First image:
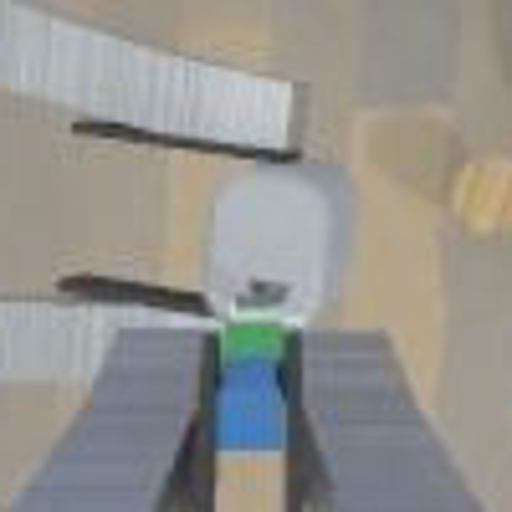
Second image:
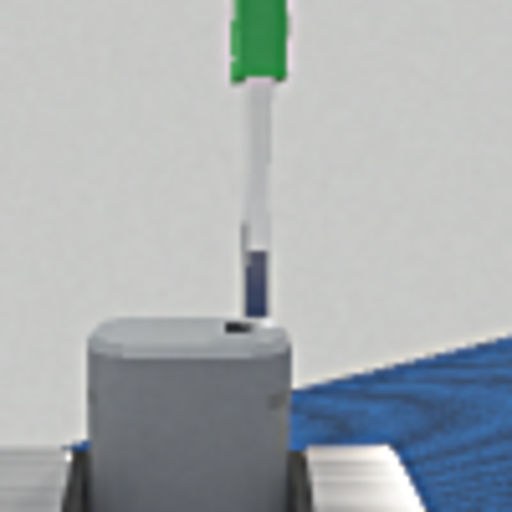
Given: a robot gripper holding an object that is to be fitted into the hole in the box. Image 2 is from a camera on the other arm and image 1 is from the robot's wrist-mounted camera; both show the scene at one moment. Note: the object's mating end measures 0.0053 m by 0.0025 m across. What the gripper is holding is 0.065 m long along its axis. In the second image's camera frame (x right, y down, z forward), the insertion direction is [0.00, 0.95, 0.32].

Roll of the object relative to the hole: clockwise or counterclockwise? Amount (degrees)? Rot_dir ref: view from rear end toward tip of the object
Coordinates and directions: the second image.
Unclear from this view: probably between 17 deg clockwise and 15 deg counterclockwise. I'd look again from closer, or from another side.
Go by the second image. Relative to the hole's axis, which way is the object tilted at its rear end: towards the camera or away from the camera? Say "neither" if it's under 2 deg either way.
away
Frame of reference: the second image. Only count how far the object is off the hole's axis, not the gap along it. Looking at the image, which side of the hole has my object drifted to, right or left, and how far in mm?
Right, 1.6 mm
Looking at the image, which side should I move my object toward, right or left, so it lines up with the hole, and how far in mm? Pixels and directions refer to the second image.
Left, 1.6 mm
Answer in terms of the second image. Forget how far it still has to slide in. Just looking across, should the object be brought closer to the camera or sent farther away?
farther away
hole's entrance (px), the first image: (269, 292)
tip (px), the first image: (255, 304)
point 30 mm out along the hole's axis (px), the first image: (223, 326)
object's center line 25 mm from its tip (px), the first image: (253, 340)
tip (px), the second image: (254, 318)
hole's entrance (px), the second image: (239, 327)
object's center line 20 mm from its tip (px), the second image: (257, 130)
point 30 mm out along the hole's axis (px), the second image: (240, 44)
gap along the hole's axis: 1.4 mm
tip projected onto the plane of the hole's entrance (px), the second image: (254, 330)
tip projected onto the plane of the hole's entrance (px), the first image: (257, 302)
